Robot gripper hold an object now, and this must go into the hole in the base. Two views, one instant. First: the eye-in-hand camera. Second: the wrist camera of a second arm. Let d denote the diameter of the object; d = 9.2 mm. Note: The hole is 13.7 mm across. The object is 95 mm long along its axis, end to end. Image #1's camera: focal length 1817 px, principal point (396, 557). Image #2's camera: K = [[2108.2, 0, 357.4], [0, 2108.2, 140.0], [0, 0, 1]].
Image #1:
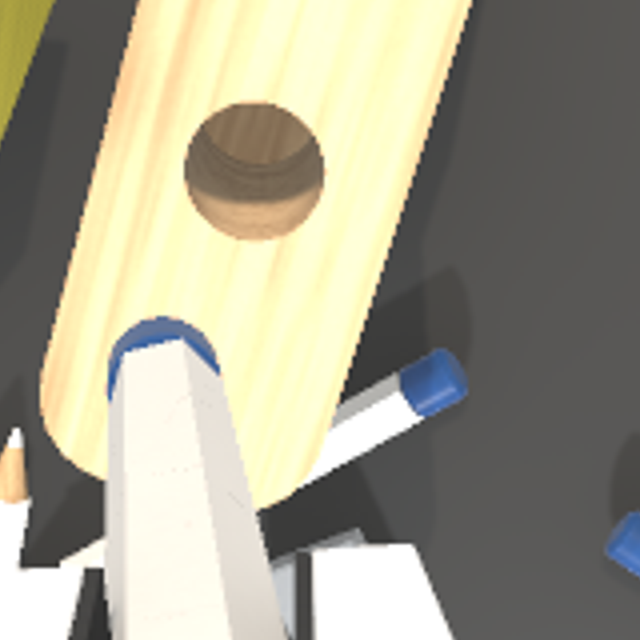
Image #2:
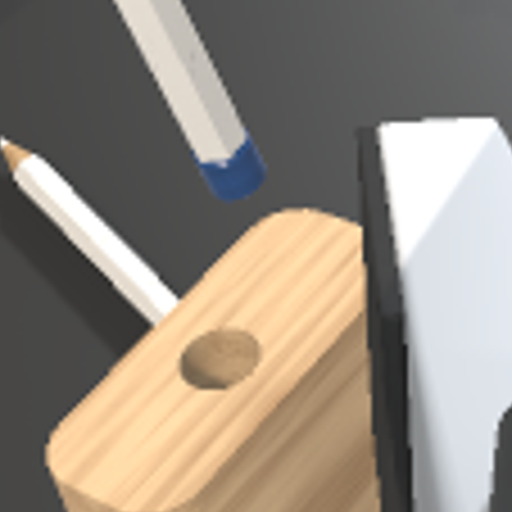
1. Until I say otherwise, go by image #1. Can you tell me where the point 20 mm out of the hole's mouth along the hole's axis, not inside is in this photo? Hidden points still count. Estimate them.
(251, 226)
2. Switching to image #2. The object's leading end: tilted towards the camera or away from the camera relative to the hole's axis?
Away
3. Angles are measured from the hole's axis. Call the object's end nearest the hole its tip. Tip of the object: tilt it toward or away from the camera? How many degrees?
Toward, 3°
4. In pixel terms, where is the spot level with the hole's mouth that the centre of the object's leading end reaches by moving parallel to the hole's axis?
(280, 323)
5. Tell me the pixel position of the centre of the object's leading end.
(240, 182)
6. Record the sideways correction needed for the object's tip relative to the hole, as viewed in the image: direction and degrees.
Left, 8°
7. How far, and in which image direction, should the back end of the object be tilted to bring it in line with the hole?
8° to the right
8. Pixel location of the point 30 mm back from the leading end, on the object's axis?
(170, 46)
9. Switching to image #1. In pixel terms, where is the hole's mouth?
(254, 172)
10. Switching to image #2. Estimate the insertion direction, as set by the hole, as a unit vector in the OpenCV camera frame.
[0.18, 0.75, 0.64]
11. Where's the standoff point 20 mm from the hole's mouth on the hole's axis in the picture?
(191, 270)
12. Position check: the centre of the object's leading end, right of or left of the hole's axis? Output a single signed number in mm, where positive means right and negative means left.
11.1
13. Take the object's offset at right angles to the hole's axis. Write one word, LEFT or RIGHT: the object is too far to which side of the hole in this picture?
RIGHT
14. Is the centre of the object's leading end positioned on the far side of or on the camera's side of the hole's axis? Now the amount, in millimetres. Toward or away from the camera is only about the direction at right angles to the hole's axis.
Far side, 3.7 mm
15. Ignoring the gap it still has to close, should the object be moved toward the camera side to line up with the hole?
Yes
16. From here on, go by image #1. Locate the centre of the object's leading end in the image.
(163, 369)
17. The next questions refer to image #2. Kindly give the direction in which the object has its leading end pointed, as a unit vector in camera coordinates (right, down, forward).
[0.30, 0.67, 0.68]
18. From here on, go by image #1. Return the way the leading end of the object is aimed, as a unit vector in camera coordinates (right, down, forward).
[-0.14, -0.31, 0.94]
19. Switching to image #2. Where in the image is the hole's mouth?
(219, 358)
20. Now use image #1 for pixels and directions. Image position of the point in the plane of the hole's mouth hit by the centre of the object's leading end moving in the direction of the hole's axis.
(182, 264)
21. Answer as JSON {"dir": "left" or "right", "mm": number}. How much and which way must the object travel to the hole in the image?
{"dir": "right", "mm": 7.4}
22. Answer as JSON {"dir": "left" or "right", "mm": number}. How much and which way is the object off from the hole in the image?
{"dir": "left", "mm": 7.4}
